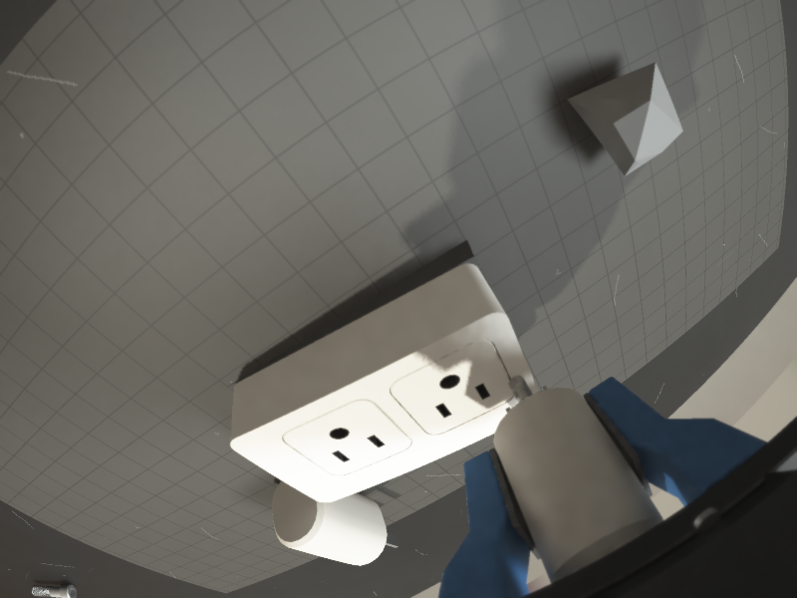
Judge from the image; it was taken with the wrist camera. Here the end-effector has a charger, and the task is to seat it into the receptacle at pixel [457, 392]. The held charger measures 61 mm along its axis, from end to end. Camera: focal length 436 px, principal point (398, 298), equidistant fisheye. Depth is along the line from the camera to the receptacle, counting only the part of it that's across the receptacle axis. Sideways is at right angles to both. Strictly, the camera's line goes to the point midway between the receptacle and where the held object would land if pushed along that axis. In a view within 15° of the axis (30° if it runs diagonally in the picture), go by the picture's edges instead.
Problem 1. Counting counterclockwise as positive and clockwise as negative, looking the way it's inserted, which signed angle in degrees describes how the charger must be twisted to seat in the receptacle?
-3.6°

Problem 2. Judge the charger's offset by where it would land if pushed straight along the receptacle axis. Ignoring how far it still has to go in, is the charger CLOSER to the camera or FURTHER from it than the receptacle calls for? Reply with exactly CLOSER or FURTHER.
FURTHER

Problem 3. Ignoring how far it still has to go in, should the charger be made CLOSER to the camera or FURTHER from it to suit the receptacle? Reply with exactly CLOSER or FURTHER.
CLOSER

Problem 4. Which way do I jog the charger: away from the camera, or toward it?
toward

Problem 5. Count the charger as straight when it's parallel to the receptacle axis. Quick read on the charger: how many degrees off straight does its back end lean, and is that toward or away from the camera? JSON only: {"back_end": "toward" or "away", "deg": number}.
{"back_end": "toward", "deg": 10.8}

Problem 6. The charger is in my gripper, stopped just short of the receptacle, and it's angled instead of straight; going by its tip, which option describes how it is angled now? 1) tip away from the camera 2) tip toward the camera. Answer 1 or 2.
1

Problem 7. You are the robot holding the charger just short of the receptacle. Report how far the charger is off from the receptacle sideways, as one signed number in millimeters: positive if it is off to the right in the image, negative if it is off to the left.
+17.3 mm

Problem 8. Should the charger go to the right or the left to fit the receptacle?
It should go to the left.

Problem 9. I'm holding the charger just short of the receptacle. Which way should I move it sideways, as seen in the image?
Left.
